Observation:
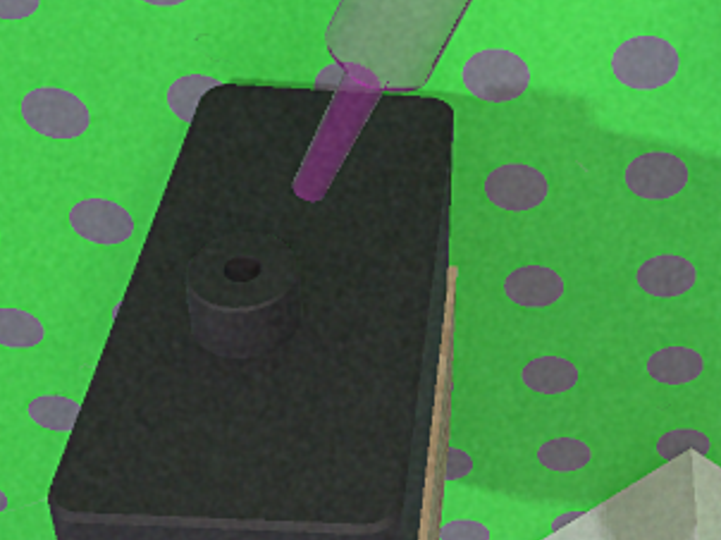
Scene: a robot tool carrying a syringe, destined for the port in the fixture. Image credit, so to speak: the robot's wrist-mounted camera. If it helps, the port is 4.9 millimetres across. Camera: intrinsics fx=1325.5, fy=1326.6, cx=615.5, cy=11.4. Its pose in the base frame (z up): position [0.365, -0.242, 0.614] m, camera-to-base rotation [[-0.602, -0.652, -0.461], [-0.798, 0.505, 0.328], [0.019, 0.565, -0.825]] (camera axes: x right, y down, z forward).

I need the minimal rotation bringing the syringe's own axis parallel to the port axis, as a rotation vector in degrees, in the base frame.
[0, 0, 22]
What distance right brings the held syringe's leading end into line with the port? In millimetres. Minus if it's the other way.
-8.1
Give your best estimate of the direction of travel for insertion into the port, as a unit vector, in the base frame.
[-0.74, 0.68, 0.00]
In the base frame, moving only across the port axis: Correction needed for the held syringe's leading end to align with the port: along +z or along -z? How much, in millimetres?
16.0 mm -z
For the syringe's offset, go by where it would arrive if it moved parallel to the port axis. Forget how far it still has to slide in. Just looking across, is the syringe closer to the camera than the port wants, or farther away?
closer
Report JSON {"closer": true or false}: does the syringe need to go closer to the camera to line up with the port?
{"closer": false}
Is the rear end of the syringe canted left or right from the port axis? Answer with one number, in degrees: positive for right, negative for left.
+21
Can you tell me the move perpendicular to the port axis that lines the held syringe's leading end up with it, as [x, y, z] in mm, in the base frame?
[8.2, 8.9, -16.0]
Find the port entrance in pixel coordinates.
[242, 268]
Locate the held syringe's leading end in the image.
[308, 188]
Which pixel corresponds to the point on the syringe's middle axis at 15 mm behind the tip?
[358, 91]
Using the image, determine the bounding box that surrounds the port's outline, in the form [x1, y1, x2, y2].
[223, 255, 262, 282]
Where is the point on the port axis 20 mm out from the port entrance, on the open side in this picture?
[232, 151]
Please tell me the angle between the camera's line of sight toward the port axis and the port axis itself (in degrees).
45
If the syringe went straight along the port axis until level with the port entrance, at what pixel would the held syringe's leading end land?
[316, 369]
